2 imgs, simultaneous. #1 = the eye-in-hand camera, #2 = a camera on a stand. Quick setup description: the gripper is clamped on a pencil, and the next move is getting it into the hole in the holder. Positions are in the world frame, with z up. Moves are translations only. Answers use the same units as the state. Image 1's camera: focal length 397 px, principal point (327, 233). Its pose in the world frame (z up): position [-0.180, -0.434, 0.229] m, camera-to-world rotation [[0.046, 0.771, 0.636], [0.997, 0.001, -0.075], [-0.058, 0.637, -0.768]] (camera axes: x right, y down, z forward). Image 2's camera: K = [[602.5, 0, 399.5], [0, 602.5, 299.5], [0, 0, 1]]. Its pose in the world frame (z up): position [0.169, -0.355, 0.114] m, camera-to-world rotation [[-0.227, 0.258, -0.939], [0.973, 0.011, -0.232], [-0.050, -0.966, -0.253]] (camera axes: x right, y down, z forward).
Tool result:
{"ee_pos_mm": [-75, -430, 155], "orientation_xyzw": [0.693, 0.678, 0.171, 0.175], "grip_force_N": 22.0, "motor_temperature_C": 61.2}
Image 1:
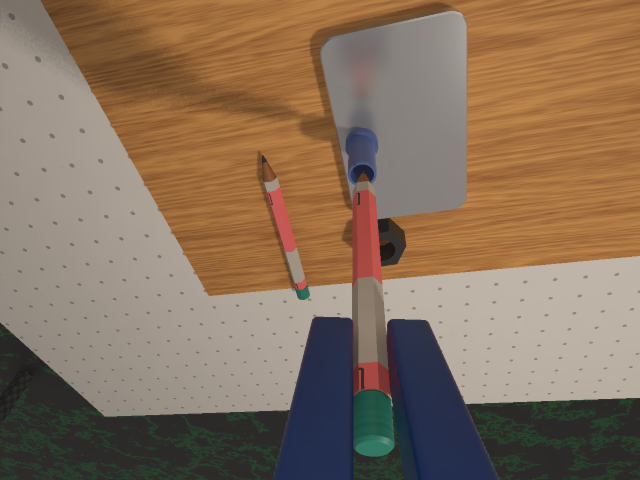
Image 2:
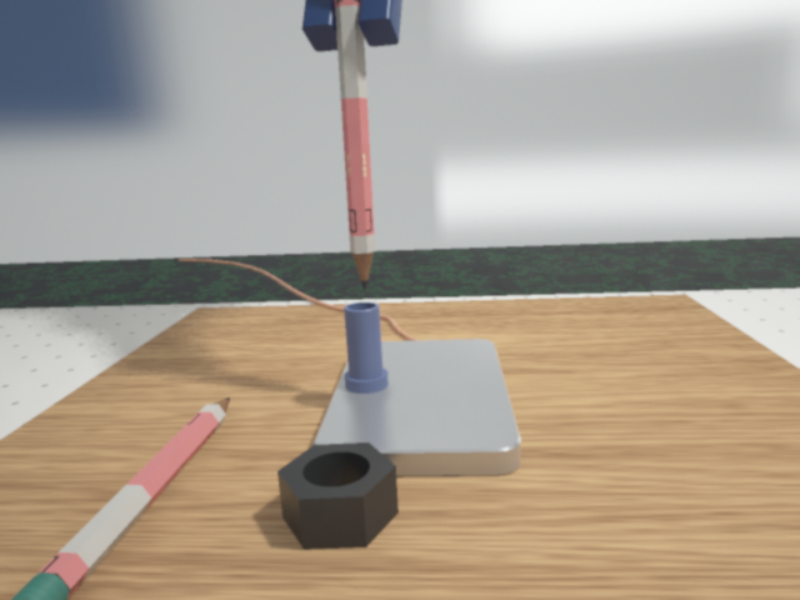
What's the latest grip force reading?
22.0 N
